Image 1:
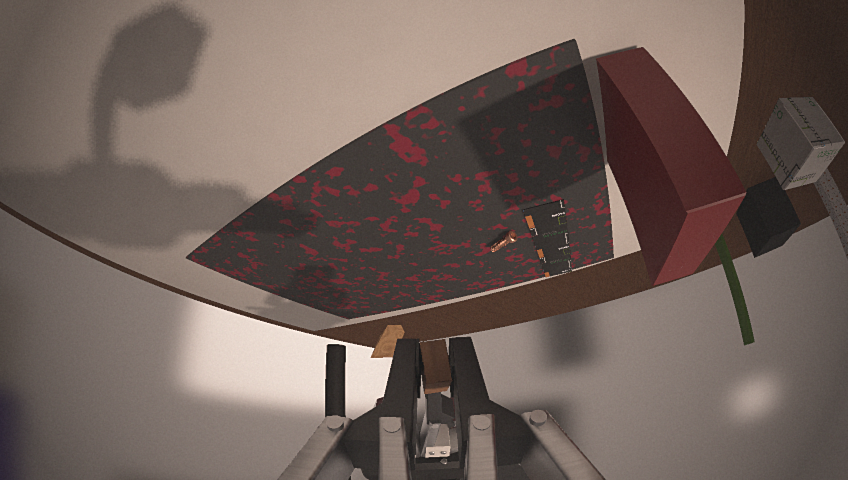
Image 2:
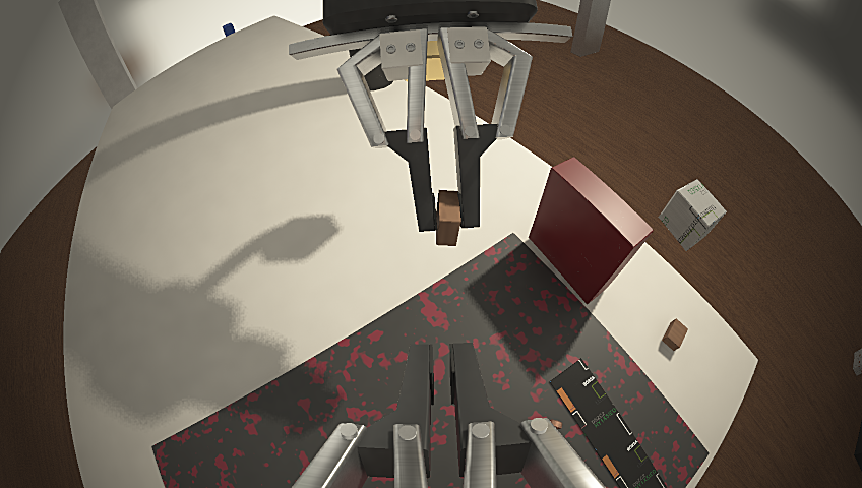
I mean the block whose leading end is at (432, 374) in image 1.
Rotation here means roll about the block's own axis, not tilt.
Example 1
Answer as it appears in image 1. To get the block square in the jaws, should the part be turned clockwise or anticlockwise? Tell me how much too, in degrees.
Clockwise, 7°

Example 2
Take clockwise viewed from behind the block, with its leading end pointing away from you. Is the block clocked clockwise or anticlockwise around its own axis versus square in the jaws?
Anticlockwise

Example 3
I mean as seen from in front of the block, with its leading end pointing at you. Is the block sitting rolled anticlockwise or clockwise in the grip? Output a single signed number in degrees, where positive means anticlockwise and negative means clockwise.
-7

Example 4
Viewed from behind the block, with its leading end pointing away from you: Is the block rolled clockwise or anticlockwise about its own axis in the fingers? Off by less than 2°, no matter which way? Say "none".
Anticlockwise
